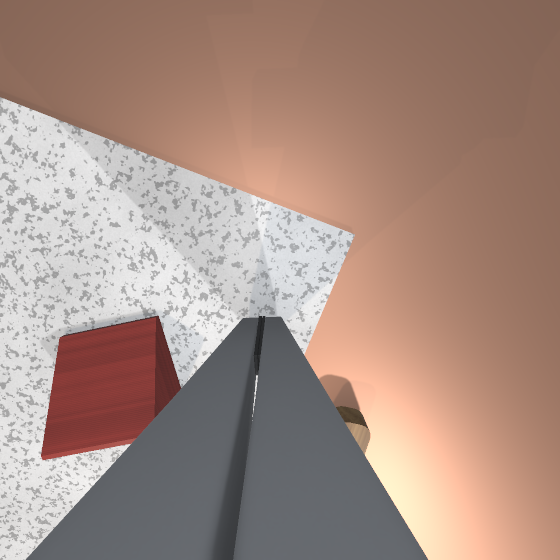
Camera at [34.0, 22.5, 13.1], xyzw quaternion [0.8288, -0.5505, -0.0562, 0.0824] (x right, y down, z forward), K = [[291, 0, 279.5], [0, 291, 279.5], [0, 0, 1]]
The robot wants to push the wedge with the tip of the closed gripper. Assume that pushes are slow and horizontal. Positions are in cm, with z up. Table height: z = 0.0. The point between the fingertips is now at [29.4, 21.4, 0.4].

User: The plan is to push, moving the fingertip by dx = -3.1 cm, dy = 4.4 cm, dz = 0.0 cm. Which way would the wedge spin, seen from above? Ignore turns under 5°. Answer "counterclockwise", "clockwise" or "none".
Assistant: counterclockwise
